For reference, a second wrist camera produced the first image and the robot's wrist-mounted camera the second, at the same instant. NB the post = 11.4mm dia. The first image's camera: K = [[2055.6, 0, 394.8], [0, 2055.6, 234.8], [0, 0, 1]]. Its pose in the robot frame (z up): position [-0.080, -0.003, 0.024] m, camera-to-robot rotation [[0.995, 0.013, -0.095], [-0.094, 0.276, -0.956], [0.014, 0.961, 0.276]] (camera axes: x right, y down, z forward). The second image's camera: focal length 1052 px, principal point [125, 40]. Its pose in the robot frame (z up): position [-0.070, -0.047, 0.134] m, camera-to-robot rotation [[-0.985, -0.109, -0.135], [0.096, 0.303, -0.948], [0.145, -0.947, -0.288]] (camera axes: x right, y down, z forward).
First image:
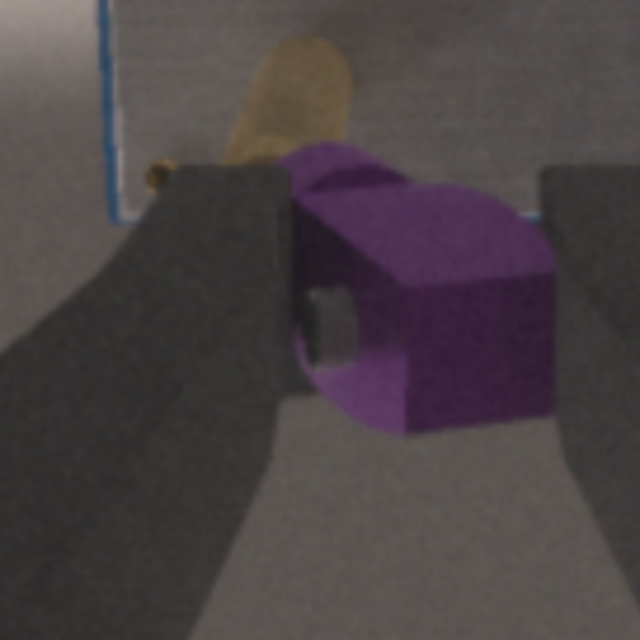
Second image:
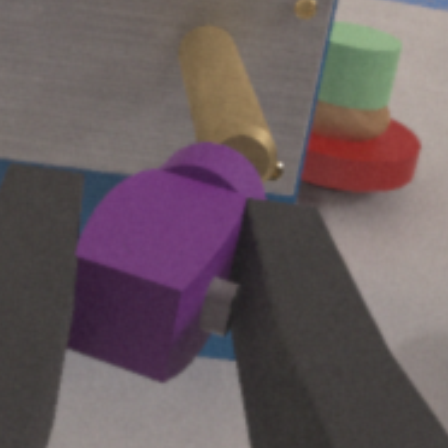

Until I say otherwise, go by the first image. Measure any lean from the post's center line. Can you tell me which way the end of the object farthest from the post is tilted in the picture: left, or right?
Right
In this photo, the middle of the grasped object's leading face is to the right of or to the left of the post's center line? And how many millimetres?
5.2 mm right
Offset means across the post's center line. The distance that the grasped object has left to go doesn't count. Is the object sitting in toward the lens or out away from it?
in
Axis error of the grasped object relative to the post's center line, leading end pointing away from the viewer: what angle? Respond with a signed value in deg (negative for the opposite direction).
6
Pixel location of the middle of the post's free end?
[271, 198]
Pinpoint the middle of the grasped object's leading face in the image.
[323, 225]
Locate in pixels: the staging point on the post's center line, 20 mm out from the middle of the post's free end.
[253, 259]
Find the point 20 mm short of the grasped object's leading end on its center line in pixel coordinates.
[402, 288]
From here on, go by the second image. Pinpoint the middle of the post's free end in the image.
[240, 161]
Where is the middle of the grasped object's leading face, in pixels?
[211, 195]
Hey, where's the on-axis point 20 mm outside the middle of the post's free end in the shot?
[259, 223]
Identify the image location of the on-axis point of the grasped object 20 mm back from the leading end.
[167, 254]
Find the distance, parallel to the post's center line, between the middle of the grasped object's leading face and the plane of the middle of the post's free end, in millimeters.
11.8 mm
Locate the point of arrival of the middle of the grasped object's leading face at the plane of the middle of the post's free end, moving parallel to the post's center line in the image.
[203, 160]
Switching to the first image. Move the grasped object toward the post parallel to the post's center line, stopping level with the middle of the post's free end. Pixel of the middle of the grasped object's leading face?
[329, 191]
